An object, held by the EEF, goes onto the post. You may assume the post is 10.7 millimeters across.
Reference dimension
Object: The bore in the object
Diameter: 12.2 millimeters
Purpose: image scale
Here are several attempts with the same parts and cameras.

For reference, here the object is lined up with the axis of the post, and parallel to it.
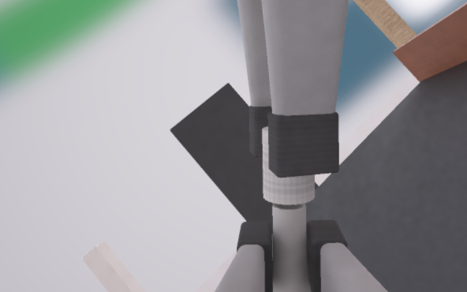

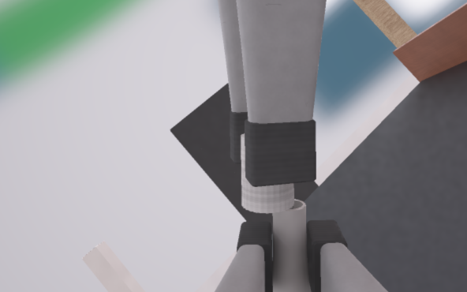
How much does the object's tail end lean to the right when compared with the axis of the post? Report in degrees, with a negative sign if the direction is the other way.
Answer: 0.1
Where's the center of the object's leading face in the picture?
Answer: (268, 203)

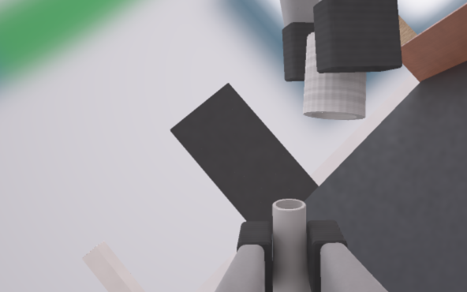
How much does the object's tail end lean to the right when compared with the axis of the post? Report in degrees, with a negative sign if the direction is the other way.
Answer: 4.0
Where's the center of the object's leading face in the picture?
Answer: (333, 116)

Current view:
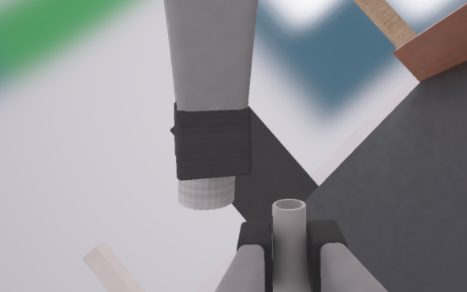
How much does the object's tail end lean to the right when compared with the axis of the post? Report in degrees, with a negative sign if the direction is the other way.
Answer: 2.8
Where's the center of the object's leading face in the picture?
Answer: (206, 198)

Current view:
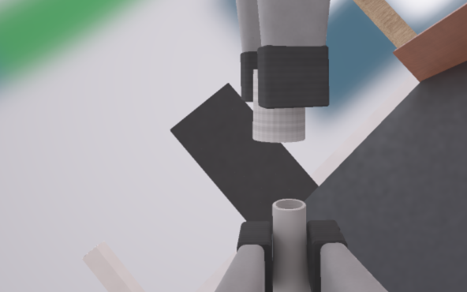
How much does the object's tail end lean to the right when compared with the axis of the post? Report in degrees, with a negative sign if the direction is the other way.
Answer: 1.3
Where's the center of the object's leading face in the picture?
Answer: (279, 138)

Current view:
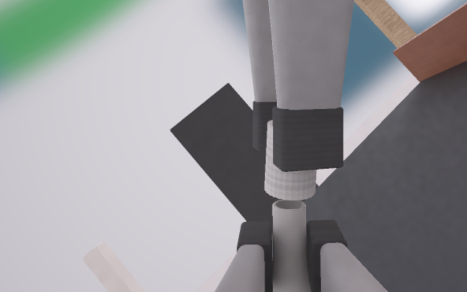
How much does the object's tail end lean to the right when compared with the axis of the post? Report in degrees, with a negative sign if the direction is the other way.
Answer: 3.9
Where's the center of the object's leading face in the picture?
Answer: (289, 189)

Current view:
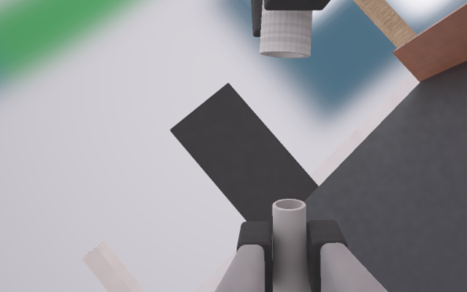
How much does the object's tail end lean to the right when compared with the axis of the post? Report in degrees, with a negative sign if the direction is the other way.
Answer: 4.2
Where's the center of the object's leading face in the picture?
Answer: (284, 55)

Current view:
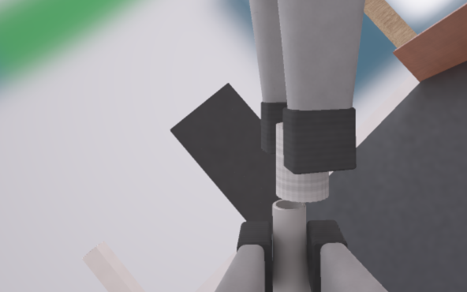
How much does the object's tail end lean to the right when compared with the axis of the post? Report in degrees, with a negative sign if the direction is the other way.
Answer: 0.8
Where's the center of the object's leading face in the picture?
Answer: (302, 193)
